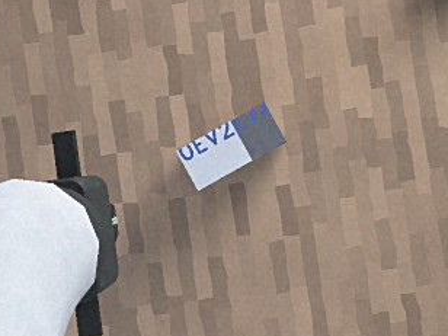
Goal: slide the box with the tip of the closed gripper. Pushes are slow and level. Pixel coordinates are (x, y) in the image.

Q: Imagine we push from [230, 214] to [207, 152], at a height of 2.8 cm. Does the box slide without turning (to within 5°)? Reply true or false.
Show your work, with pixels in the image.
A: In the image, it goes mostly up.
The center of mass is at [233, 146].
The push's line passes left of the center of mass.
Pushing up, left of the center of mass, turns it clockwise.
Answer: false
